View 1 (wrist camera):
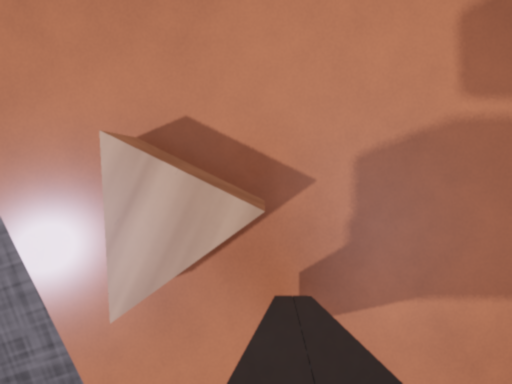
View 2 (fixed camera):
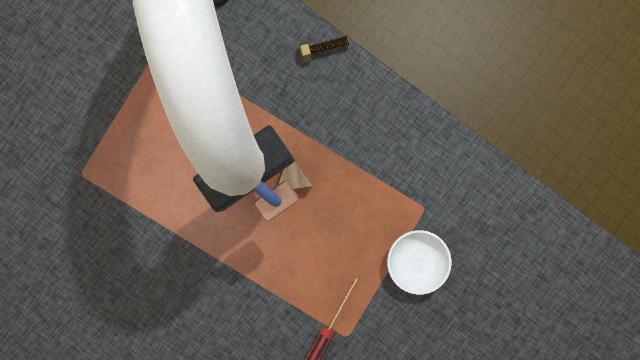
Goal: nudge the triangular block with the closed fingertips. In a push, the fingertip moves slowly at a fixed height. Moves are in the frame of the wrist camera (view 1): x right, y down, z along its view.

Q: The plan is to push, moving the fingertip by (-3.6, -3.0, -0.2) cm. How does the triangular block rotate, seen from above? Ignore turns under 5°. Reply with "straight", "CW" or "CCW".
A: straight
